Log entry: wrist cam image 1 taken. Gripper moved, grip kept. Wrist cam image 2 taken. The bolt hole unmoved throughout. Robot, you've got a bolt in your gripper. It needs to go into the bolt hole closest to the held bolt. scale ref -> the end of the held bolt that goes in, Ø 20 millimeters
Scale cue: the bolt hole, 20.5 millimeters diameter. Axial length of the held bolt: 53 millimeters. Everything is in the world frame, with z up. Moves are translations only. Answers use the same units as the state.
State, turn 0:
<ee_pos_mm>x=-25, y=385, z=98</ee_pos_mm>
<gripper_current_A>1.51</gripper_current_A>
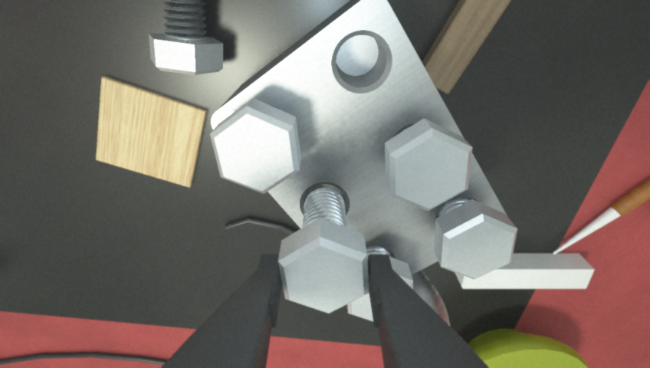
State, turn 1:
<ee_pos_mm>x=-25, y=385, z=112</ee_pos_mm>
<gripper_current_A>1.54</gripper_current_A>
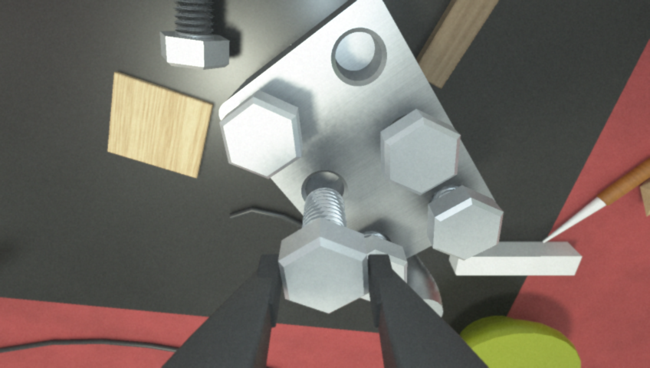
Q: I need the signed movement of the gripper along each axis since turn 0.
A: x=0, y=0, z=14
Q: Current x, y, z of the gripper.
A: x=-25, y=385, z=112
